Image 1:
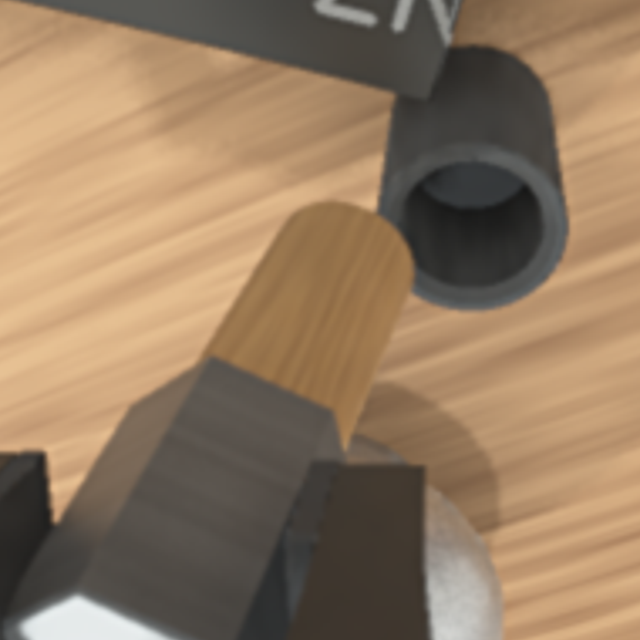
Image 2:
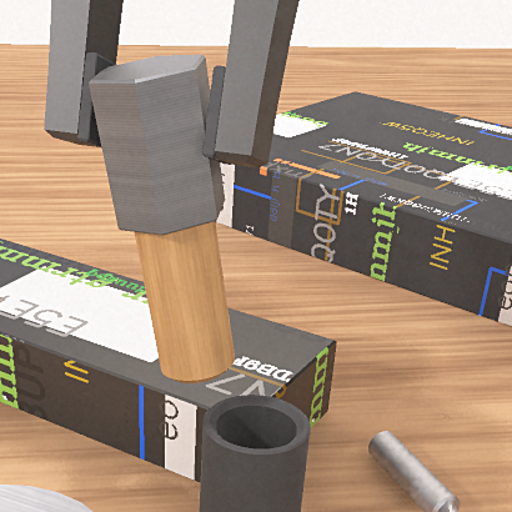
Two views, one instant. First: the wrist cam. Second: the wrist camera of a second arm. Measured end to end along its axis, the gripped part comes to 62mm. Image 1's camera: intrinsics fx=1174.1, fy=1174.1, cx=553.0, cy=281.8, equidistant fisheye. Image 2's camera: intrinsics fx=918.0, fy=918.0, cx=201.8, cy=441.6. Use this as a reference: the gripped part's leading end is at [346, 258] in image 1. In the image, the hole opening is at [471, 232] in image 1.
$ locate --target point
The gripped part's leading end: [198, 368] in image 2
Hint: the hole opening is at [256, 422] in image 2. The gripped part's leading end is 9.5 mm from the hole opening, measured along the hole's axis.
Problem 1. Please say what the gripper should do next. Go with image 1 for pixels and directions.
Swing the gripped part's back end 11° right, pivoting on its leading end. Move the gripped part 14.1 mm right and 0.7 mm away from the camera. Then guide it straight in.
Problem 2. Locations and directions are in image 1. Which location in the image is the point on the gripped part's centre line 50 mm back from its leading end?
[181, 585]
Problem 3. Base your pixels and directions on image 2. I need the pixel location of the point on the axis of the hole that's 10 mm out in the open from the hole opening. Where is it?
[259, 382]
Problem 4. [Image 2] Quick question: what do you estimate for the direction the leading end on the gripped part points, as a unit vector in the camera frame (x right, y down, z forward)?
[0.15, 0.84, 0.52]
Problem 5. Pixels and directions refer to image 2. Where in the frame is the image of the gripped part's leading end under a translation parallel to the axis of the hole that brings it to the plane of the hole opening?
[197, 405]
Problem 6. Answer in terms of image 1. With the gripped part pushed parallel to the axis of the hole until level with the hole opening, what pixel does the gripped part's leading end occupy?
[353, 216]
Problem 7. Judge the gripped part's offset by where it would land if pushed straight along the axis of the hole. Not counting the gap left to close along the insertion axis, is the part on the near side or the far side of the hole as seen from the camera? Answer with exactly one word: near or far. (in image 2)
far
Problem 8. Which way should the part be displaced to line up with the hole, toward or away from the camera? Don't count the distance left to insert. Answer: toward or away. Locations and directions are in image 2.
toward
